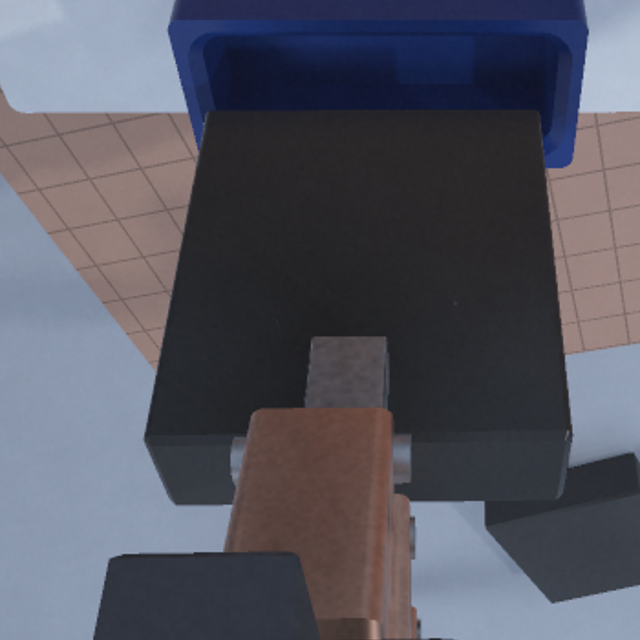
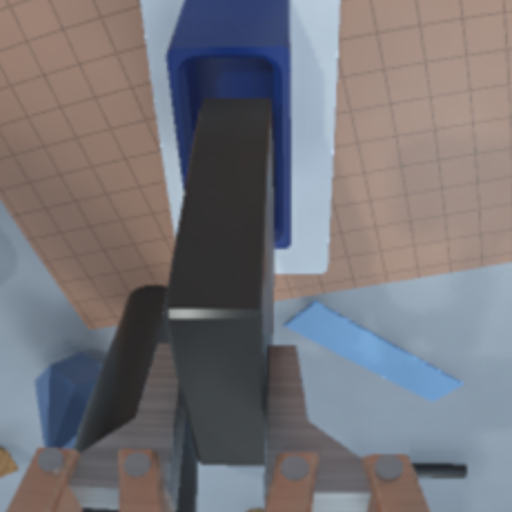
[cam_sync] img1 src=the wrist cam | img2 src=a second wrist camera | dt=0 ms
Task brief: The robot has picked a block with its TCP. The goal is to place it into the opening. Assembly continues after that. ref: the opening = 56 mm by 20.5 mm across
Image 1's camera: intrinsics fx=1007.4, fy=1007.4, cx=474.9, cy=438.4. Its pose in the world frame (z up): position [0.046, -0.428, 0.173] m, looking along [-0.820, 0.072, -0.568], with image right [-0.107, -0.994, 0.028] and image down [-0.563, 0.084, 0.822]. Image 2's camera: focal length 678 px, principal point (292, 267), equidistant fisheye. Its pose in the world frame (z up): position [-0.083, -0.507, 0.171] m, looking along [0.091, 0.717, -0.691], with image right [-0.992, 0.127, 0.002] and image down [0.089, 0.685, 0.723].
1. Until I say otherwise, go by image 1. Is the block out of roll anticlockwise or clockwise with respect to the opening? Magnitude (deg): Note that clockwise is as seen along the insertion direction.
0°
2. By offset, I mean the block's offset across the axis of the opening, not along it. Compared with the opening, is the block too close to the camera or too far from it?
Too far
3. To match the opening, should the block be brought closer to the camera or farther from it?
Closer
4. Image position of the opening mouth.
(384, 99)
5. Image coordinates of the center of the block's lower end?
(376, 147)
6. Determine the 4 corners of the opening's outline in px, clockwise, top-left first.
(196, 43), (561, 43), (551, 150), (221, 151)
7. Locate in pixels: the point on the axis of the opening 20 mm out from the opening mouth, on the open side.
(380, 183)
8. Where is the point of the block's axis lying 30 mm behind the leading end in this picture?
(371, 285)
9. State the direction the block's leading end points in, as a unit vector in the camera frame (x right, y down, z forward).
[-0.03, -0.82, 0.57]
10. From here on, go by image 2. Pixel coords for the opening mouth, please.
(234, 159)
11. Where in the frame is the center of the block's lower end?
(241, 185)
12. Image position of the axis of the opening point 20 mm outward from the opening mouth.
(229, 212)
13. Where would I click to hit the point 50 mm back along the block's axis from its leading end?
(227, 352)
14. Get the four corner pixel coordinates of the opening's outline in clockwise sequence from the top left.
(183, 63), (273, 61), (277, 239), (204, 239)
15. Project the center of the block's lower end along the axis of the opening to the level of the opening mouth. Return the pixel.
(243, 162)
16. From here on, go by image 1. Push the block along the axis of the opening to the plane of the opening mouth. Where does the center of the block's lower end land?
(378, 111)
